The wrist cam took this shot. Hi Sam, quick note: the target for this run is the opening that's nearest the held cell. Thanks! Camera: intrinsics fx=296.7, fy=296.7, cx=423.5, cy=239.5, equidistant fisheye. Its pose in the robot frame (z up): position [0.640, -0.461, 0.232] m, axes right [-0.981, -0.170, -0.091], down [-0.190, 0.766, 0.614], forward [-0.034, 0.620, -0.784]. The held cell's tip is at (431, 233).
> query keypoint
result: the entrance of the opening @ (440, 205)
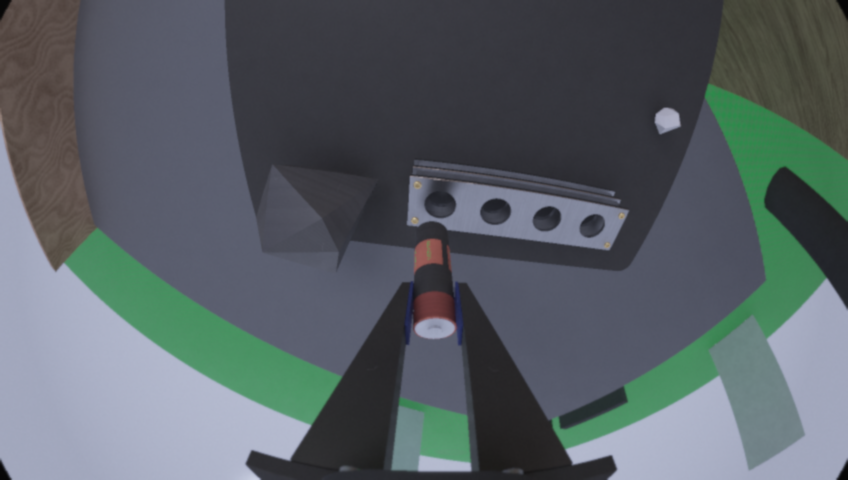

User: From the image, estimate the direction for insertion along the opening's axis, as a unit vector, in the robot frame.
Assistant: [0.00, 0.00, -1.00]
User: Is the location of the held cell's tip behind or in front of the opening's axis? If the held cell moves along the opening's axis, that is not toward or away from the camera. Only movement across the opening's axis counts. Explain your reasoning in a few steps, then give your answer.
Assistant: Tip at (431, 233), opening at (440, 205)
Gap along the axis ≈ 18.9 mm
Pushed straight in, it lands at (433, 217)
Its miss has a component of 12.8 px away from the viewer
Scale that way ≈ 1.24 px/mm
Offset = 12.8 / 1.24 = 10.3 mm
Answer: Behind
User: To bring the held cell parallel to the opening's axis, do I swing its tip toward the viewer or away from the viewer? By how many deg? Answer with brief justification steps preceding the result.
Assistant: If it were straight, the held cell would be seen about 37° from end-on
It's seen about 41° from end-on
Its tail end leans 41 - 37 = 4° away from the viewer, so its tip points toward the viewer
Answer: 4° away
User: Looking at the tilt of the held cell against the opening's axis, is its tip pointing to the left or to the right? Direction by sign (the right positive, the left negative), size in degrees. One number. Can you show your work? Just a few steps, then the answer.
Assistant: Tip at (431, 233)
50 mm back along its center line: (433, 296)
If it were straight, that would be at (424, 292)
The difference has a component of 9.8 px to the right
At about 1.94 px/mm, that's 9.8 / 1.94 = 5.1 mm
Its tail end leans asin(5.1 / 50) = 6° that way, so its tip points to the left
Answer: -6
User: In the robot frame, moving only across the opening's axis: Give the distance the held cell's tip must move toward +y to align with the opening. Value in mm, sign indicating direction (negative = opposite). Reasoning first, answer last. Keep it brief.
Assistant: Move to the right ≈ 3.7 mm, along [-0.99, -0.11, 0.00]
Move away from the viewer ≈ -10.3 mm, along [-0.11, 0.99, 0.00]
y: 3.7 × -0.11 + -10.3 × 0.99 = -10.6 mm
Answer: -10.6
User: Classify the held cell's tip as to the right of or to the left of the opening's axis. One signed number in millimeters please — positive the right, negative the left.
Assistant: -3.7
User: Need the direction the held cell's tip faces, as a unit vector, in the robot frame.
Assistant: [0.11, -0.05, -0.99]
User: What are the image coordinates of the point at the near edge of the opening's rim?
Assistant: (441, 191)
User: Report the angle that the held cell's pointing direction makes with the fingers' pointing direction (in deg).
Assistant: 19
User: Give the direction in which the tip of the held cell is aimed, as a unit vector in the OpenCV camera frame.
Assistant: [-0.01, -0.67, 0.75]
